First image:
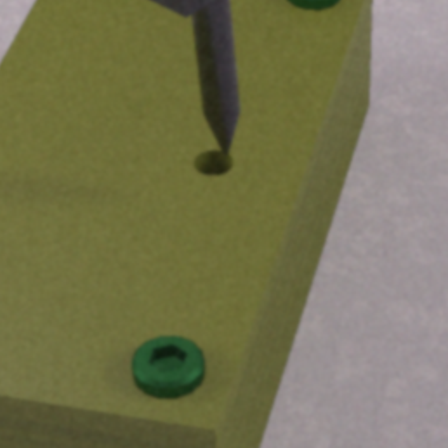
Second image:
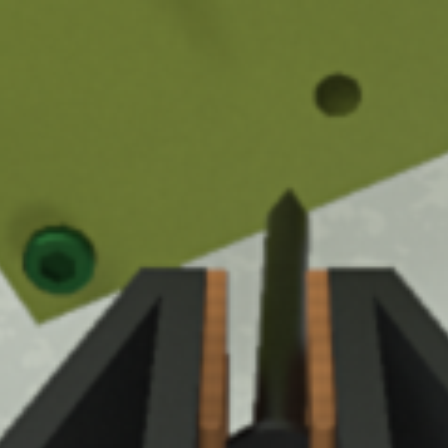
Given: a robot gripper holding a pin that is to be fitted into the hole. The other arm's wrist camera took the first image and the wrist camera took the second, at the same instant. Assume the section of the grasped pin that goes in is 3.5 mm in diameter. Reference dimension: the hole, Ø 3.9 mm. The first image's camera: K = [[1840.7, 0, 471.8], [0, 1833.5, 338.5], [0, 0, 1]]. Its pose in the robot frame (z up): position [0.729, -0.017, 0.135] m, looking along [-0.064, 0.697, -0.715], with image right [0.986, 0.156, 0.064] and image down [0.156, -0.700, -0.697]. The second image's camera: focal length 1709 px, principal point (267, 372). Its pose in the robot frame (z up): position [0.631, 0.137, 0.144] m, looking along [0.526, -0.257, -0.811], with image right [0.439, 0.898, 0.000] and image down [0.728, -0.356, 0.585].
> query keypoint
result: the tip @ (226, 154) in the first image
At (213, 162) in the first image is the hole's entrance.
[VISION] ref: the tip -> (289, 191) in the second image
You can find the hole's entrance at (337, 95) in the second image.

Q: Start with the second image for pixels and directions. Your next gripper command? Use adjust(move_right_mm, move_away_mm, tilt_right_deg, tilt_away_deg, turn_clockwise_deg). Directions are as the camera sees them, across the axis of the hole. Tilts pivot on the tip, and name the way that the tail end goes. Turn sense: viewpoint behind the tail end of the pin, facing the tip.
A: adjust(4.2, -4.9, 2, 2, 0)
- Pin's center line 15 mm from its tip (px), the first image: (211, 21)
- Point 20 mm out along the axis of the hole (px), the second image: (347, 222)
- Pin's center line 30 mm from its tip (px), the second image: (279, 406)
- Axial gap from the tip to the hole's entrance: 6.4 mm
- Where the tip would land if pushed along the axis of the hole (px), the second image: (288, 152)
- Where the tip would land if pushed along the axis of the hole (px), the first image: (228, 206)
